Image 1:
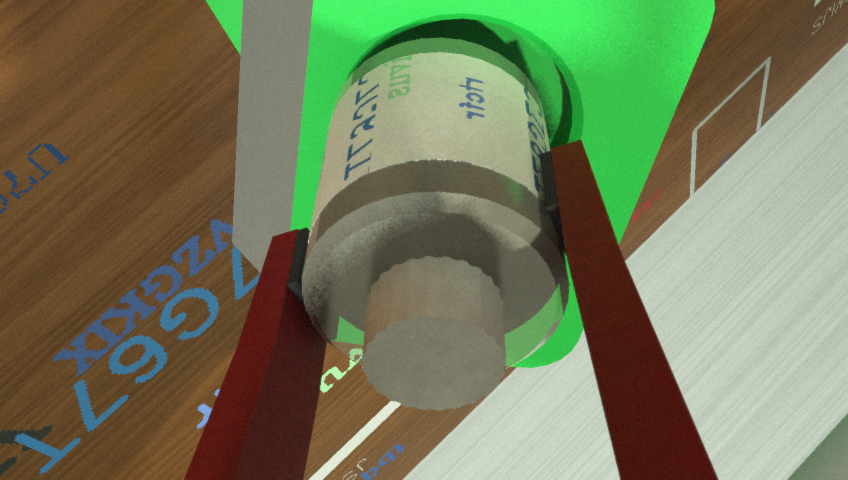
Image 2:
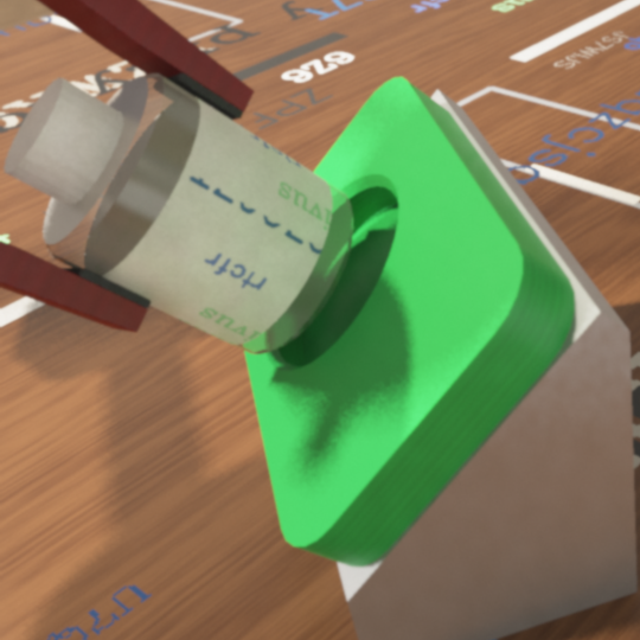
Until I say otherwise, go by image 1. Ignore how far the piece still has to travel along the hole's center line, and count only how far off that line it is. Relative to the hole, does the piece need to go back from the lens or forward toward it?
Back from the lens, 2 mm.
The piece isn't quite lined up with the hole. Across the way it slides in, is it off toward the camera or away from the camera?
toward
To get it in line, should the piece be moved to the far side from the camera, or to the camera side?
To the far side from the camera, 2 mm.
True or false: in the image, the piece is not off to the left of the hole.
False
